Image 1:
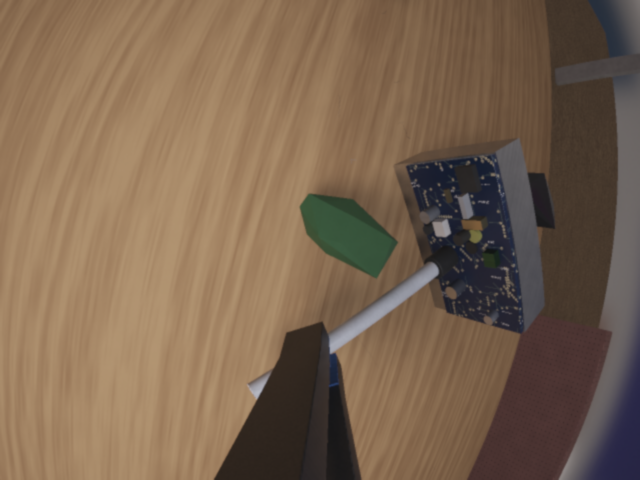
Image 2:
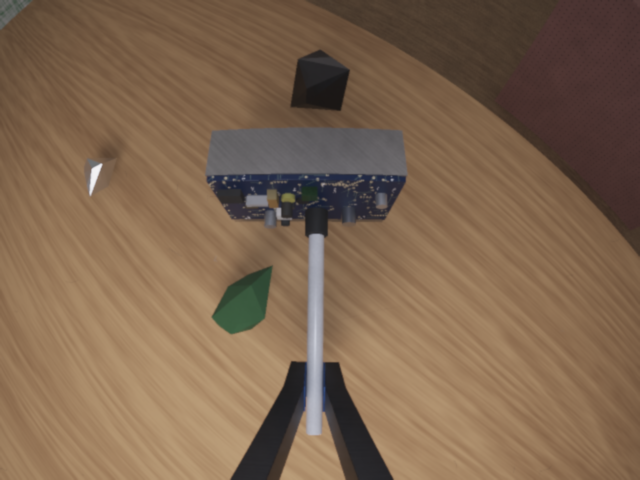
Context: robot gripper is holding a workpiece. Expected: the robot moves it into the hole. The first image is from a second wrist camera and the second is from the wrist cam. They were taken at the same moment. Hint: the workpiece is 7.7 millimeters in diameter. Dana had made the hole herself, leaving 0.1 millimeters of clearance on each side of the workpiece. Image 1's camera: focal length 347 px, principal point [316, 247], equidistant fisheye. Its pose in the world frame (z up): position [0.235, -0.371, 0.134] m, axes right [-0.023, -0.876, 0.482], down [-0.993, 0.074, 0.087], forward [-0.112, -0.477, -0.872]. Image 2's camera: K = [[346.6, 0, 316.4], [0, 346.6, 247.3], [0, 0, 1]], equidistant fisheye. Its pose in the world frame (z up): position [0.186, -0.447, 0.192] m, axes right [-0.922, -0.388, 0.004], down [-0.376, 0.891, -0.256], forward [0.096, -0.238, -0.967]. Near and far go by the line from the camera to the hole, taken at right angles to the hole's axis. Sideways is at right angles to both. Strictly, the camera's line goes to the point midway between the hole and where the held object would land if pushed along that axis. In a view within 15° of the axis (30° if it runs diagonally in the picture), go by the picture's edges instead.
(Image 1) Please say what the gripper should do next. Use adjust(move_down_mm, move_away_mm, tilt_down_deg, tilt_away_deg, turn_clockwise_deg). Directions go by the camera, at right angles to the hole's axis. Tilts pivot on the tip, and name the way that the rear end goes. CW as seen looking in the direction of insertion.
adjust(0.0, 0.0, 0, 0, 0)
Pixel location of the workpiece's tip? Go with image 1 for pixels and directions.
[432, 268]
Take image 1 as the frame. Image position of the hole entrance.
[432, 268]
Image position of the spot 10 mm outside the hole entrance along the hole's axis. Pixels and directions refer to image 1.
[419, 279]
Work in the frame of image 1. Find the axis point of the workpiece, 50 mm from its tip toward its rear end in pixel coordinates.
[353, 326]
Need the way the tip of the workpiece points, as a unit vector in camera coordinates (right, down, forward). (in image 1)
[0.80, -0.44, 0.40]
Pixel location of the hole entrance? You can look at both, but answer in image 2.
[316, 235]
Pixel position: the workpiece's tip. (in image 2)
[316, 236]
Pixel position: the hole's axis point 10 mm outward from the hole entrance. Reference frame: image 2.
[316, 255]
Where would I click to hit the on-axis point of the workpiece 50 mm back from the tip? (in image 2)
[315, 336]
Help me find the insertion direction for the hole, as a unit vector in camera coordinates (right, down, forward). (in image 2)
[0.00, -0.97, 0.26]
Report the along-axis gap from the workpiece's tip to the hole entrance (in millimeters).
0 mm
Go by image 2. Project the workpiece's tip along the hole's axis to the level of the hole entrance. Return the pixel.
[316, 235]
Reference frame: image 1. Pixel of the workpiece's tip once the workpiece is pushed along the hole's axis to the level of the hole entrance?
[432, 268]
